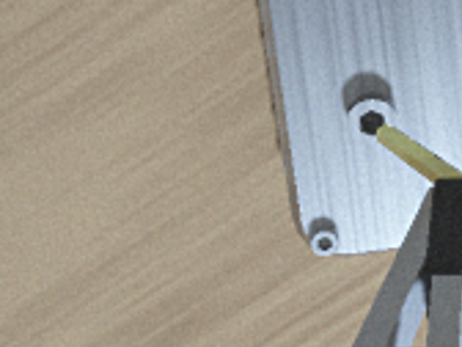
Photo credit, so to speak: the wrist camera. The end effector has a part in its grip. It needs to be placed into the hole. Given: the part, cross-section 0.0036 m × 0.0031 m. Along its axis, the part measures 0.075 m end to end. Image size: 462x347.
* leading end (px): (385, 134)
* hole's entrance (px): (372, 123)
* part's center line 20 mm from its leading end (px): (421, 159)
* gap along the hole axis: 12 mm
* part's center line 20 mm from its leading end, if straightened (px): (386, 198)
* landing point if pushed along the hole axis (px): (385, 100)
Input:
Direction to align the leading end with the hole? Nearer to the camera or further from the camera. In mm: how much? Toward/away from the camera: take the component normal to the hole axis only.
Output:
4 mm further
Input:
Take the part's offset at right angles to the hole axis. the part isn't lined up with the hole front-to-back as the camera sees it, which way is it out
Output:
forward, toward the camera
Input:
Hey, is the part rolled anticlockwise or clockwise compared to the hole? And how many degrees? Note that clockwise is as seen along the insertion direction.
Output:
Can't tell exactly from this view: probably between 26.0° clockwise and 7.0° anticlockwise. A closer look or another angle would help.
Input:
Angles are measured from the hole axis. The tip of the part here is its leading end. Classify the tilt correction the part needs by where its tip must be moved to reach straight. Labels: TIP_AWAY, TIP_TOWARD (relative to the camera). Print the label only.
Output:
TIP_TOWARD
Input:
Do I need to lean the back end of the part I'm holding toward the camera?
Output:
No.
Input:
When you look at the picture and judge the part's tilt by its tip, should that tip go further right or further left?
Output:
The tip should go further right.
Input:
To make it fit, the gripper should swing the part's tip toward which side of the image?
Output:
Right
